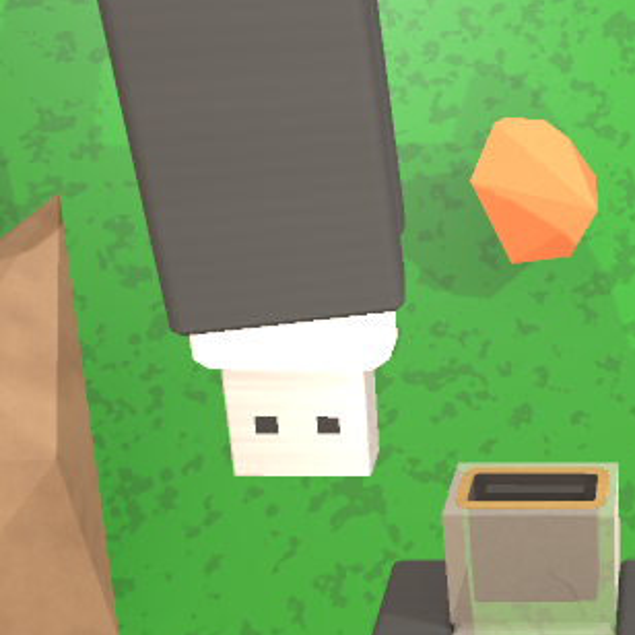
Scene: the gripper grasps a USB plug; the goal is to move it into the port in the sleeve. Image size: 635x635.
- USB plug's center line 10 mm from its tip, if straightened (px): [295, 369]
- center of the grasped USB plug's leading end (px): [308, 463]
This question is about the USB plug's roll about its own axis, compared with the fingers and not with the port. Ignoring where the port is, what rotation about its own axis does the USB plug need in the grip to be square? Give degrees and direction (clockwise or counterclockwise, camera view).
9° counterclockwise
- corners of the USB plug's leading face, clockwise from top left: [247, 449], [379, 450], [370, 478], [233, 477]
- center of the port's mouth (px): [533, 487]
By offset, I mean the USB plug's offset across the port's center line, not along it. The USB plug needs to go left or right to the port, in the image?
Right
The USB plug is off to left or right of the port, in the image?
Left
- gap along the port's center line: 4 mm
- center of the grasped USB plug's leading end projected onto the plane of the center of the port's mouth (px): [313, 502]
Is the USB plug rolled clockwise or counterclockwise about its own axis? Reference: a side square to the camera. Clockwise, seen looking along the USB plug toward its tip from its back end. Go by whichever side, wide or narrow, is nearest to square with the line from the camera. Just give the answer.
clockwise
